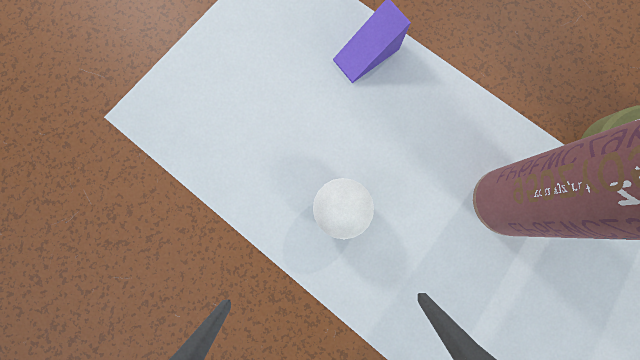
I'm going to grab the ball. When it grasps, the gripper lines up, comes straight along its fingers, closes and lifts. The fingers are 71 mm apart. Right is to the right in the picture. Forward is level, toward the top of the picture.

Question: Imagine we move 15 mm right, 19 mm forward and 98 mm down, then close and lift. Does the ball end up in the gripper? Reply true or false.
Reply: false

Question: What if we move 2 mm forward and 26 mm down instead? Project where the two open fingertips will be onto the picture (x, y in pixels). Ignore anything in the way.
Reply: (247, 285) and (399, 280)

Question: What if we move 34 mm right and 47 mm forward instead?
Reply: (320, 183) and (495, 176)

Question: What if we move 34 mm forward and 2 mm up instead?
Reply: (233, 213) and (414, 207)

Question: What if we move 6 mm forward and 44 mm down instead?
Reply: (256, 271) and (390, 266)
